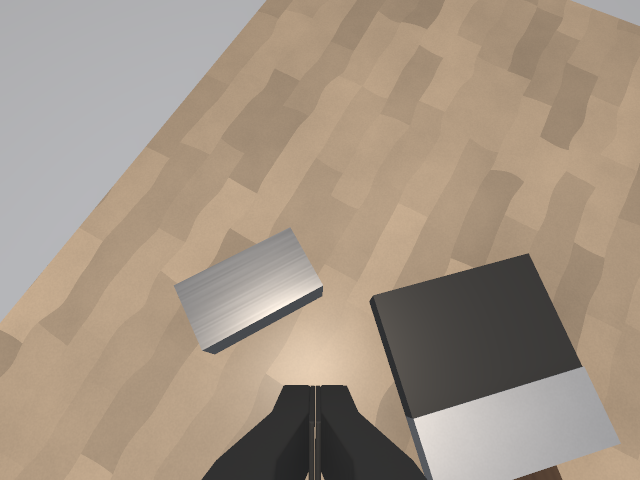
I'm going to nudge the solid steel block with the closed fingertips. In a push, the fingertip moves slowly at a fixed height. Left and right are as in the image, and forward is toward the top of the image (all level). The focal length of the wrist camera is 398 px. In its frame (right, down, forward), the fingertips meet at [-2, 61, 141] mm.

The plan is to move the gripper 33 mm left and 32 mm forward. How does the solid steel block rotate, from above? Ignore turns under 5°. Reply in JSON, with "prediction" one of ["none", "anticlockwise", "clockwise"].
{"prediction": "clockwise"}
